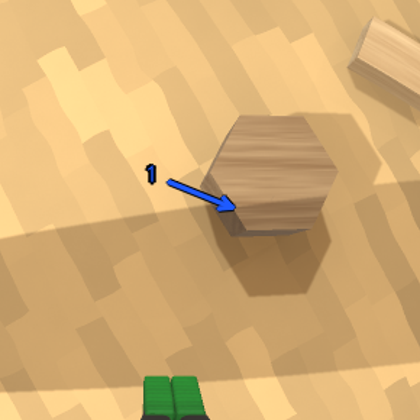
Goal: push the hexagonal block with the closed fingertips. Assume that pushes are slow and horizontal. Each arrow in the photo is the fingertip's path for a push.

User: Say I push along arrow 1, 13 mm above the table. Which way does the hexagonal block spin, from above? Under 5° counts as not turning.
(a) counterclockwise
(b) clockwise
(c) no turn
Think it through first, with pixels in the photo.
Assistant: The push goes from [169, 182] to [232, 207].
In the photo, it goes mostly right.
The center of mass is at [266, 178].
The push's line passes below the center of mass.
Pushing right, below the center of mass, turns it counterclockwise.
Answer: a
